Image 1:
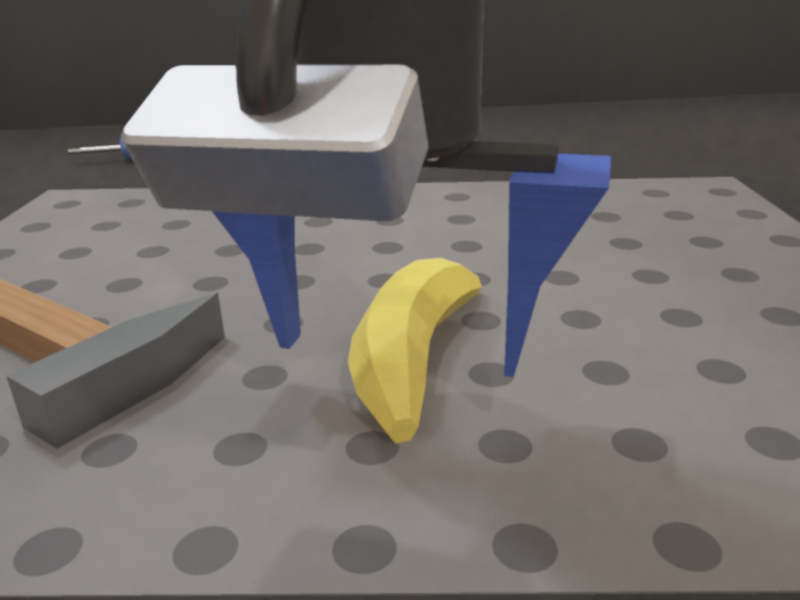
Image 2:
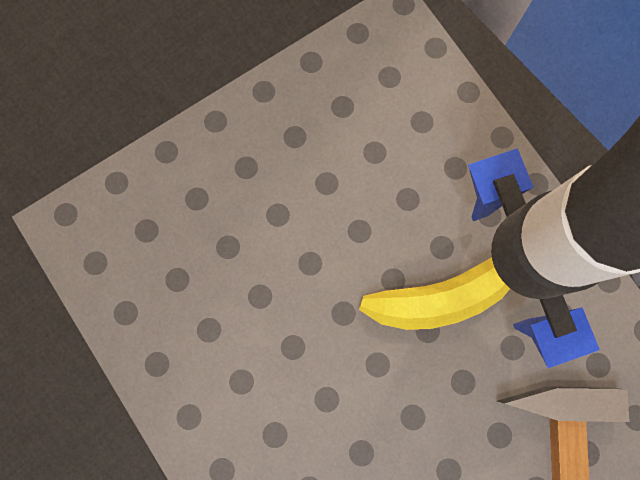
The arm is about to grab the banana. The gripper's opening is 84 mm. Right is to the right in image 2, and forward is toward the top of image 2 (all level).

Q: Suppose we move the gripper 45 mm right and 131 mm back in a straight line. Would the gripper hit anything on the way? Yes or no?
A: Yes
